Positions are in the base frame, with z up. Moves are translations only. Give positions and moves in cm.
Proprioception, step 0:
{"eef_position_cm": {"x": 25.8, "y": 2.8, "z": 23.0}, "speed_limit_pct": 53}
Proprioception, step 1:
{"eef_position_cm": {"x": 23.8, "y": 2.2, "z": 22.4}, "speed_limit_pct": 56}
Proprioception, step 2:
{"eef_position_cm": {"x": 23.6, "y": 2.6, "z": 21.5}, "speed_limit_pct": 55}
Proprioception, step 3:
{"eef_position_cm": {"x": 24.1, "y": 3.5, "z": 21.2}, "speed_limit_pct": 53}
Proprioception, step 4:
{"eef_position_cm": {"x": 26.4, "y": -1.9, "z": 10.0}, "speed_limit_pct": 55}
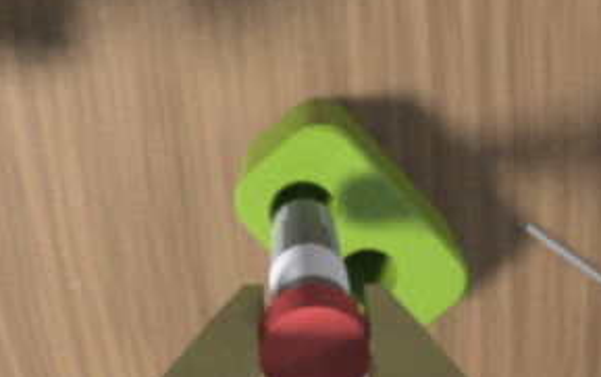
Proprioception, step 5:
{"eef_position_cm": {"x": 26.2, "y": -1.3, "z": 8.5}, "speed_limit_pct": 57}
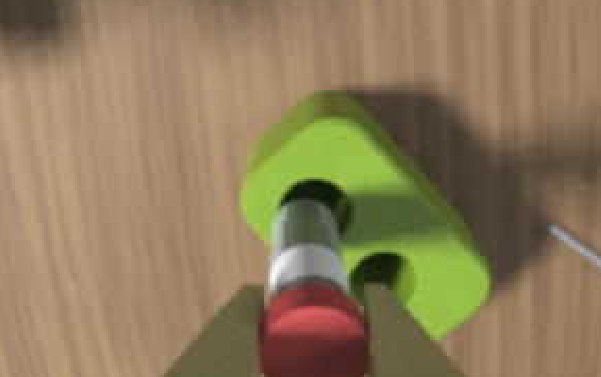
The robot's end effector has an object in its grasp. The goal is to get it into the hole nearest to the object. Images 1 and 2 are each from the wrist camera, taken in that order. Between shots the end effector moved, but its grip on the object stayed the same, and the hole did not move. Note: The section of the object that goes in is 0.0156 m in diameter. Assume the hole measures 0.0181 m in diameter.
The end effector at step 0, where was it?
{"x": 25.8, "y": 2.8, "z": 23.0}
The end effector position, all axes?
{"x": 26.2, "y": -1.3, "z": 8.5}
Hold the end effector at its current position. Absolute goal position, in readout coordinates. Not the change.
{"x": 26.2, "y": -1.3, "z": 8.5}
